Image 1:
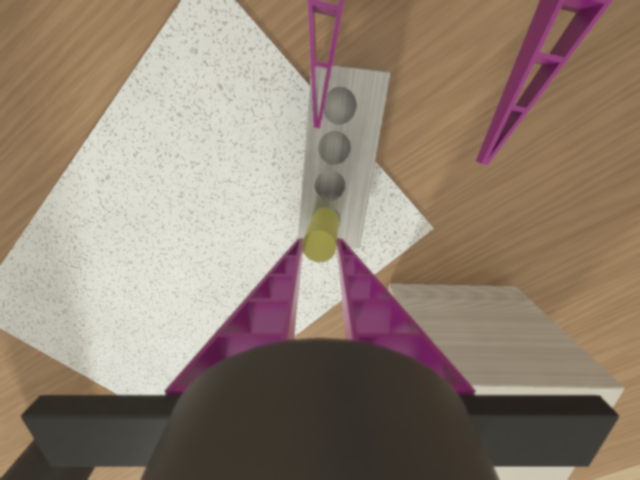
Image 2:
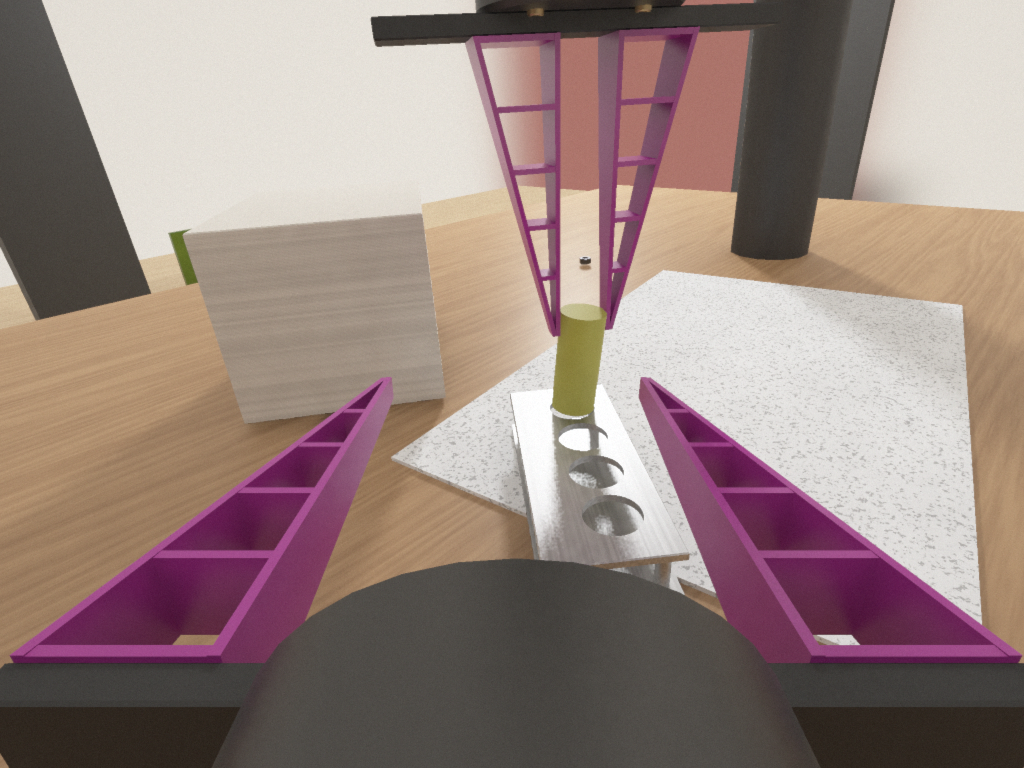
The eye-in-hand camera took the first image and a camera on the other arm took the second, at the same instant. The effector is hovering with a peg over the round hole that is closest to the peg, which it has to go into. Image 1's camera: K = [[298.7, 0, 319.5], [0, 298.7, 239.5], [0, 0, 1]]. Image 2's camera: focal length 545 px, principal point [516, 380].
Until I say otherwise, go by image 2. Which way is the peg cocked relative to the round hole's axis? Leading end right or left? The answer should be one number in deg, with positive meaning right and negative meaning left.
-6
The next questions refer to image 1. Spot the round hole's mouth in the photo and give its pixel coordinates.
[326, 220]
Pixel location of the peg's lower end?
[325, 221]
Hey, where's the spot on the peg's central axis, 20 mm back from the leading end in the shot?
[322, 231]
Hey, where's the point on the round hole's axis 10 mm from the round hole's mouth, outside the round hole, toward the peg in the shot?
[326, 226]
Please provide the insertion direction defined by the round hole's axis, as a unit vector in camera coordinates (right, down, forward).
[0.00, -0.41, 0.91]
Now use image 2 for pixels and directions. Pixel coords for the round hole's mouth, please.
[572, 407]
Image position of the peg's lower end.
[572, 405]
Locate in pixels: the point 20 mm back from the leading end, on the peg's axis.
[577, 364]
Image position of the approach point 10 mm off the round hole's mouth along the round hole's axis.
[571, 387]
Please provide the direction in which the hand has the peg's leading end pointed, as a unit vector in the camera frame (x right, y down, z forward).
[-0.05, 0.88, 0.47]
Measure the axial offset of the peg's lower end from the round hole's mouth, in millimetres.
1.1
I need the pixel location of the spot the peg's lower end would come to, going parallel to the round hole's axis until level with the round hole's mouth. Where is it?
[572, 407]
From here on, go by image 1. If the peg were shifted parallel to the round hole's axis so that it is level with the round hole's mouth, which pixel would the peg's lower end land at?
[325, 220]
